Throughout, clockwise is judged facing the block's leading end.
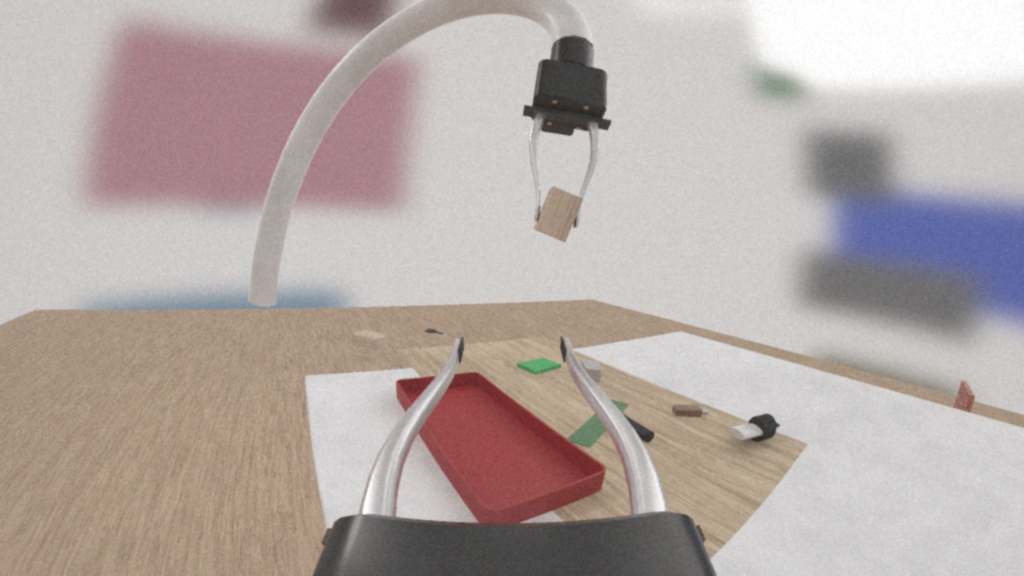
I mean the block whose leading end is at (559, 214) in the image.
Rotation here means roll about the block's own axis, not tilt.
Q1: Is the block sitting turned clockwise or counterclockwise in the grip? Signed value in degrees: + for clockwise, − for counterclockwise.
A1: 14

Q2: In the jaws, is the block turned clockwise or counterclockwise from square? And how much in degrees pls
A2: Clockwise, 14 degrees
